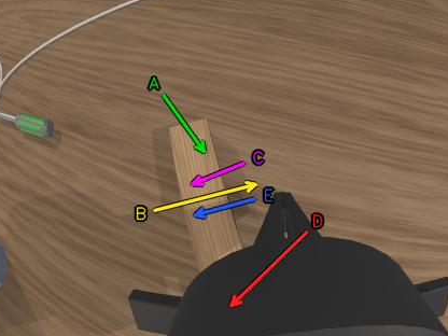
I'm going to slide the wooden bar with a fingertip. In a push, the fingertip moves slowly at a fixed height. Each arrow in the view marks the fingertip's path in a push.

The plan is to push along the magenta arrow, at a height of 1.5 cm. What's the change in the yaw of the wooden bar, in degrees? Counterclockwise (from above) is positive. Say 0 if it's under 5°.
24
